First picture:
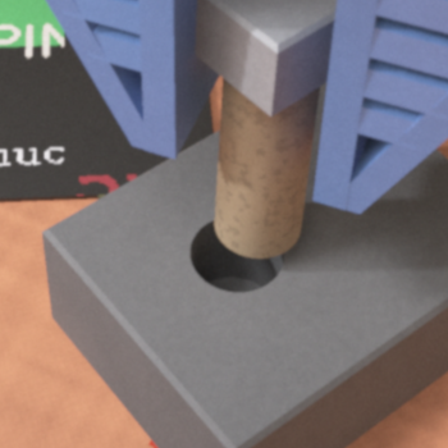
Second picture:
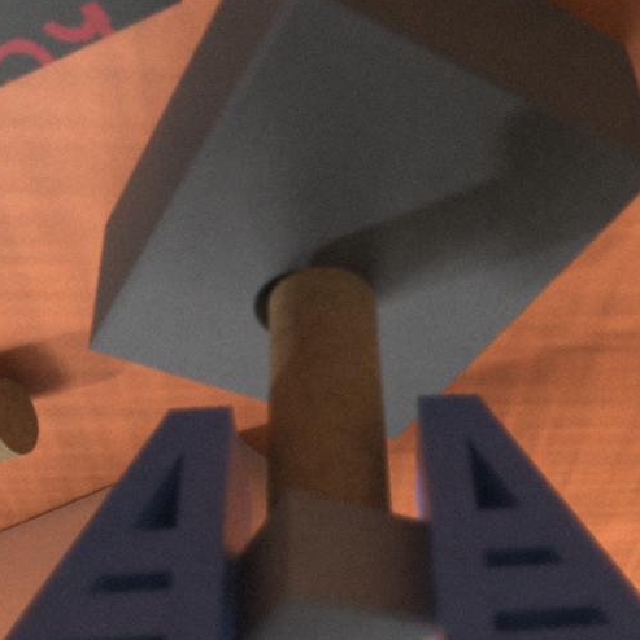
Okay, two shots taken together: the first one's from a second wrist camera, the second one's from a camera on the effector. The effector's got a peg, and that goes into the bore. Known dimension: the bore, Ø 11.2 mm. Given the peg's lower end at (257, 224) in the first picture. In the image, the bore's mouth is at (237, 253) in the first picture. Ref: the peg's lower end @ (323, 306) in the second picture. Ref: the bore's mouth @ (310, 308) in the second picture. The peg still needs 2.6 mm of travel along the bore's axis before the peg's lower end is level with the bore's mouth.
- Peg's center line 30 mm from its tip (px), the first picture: (275, 34)
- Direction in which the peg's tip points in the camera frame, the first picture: [-0.02, 0.70, 0.72]
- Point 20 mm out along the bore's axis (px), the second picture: (315, 474)
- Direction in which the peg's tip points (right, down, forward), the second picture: [-0.10, -0.79, 0.61]
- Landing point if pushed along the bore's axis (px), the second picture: (322, 286)
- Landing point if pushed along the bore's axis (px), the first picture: (256, 237)
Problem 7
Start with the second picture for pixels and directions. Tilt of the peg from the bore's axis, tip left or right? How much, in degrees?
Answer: 0 degrees
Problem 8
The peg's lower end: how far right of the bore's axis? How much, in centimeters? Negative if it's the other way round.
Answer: 0.13
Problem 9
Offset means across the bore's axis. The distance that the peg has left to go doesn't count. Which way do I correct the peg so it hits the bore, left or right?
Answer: left
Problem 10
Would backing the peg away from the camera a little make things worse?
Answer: No
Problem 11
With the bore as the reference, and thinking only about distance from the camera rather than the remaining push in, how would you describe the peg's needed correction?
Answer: Further from the camera
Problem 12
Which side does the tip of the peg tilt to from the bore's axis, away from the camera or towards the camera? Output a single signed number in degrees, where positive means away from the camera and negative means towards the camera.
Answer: 2
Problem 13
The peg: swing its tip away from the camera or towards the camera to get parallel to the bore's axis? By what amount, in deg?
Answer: Towards, 2 degrees
